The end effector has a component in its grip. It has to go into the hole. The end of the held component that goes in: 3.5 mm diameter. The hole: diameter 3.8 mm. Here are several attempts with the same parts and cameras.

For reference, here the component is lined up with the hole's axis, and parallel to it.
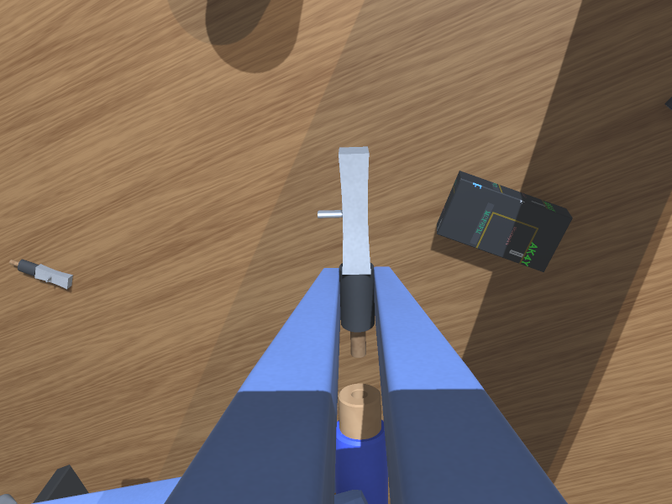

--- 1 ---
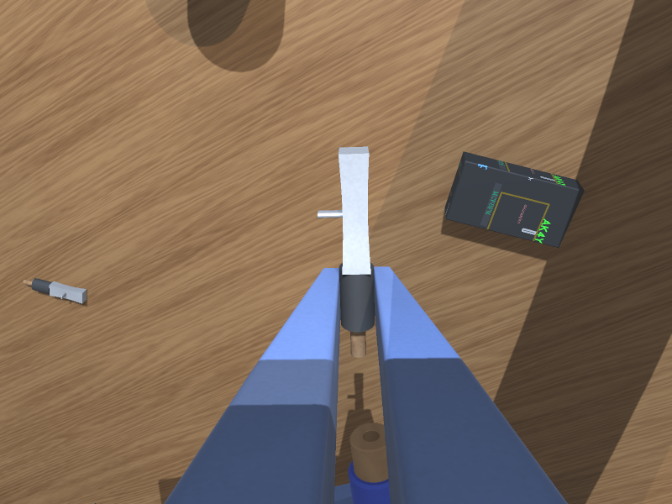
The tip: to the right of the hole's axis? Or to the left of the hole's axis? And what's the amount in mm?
left, 0.4 mm
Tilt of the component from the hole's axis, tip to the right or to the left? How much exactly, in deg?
left, 5.7°
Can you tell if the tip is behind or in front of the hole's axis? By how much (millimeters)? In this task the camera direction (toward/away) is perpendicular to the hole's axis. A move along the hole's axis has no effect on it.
behind, 7.1 mm
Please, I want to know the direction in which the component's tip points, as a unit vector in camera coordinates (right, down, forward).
[0.03, 0.95, 0.31]

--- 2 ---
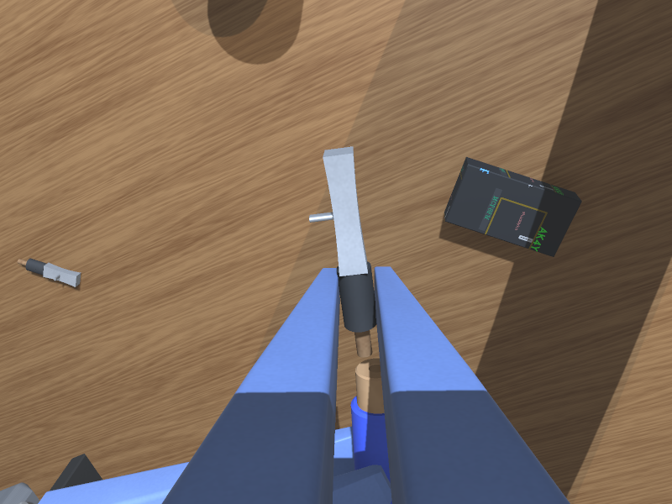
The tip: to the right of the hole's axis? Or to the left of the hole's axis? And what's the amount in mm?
left, 2.6 mm
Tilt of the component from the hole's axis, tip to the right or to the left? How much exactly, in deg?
right, 4.2°
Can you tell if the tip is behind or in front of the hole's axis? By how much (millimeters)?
in front, 0.6 mm
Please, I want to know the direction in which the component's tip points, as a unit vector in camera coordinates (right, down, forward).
[0.13, 0.94, 0.31]
